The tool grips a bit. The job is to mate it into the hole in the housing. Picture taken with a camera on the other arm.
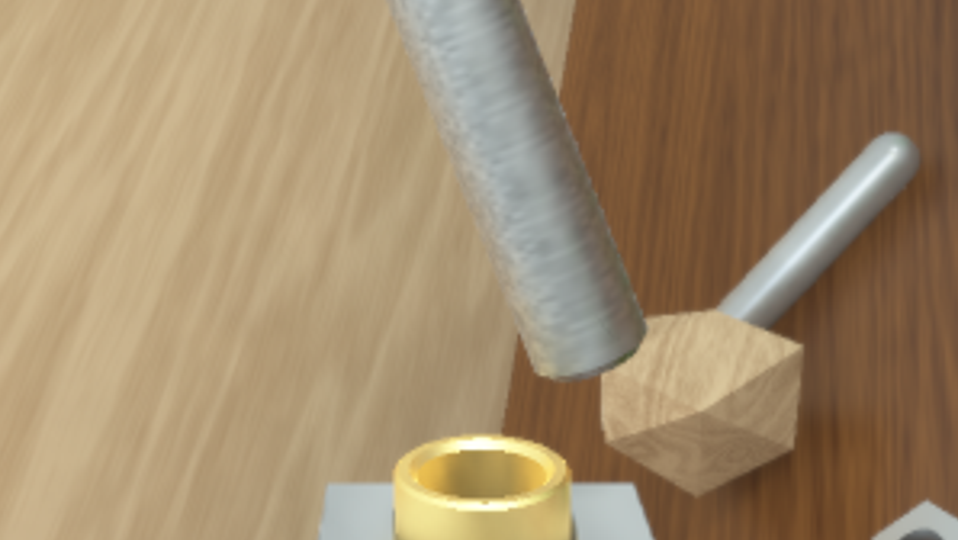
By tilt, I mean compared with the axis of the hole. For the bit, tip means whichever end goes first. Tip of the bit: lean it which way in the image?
Left

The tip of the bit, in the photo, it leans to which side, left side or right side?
right

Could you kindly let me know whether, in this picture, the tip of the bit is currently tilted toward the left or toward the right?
The tip is tilted toward the right.

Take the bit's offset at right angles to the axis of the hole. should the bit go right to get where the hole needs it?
no

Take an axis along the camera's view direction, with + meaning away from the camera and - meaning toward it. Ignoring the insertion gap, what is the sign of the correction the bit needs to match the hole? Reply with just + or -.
-
